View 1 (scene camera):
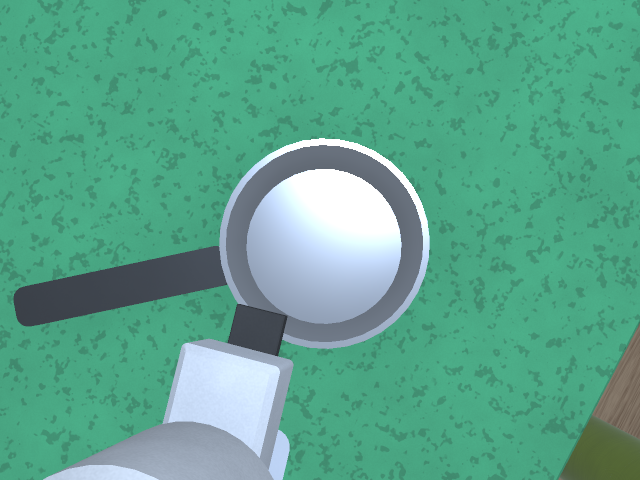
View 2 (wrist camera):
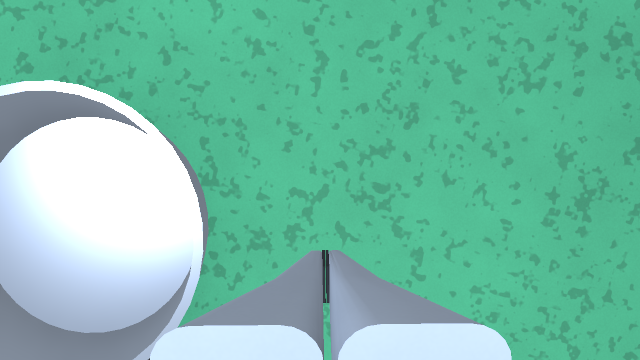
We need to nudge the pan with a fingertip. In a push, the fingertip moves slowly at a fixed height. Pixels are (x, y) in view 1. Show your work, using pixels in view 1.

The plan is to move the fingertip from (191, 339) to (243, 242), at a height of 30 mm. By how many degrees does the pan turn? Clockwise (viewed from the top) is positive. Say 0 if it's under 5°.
Center of mass: (306, 248)
Looking along the push, its line passes 33 mm left of the center of mass.
Pushing on the left turns it clockwise.
Answer: 25
